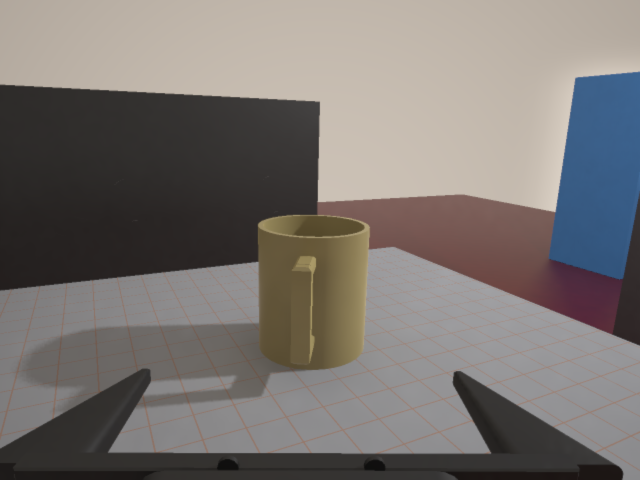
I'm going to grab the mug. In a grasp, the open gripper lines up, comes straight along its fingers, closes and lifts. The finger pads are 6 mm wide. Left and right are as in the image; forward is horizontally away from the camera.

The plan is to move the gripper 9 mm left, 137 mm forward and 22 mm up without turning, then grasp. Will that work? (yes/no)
no

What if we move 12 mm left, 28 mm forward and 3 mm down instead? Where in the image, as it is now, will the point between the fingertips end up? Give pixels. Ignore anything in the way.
[277, 346]

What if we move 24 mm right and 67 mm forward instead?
[356, 306]

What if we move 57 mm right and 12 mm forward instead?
[453, 362]

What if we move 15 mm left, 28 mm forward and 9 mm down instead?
[270, 361]

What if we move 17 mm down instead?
[302, 419]

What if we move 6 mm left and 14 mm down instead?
[285, 410]

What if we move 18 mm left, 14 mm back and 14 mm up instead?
[244, 358]

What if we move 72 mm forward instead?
[307, 301]
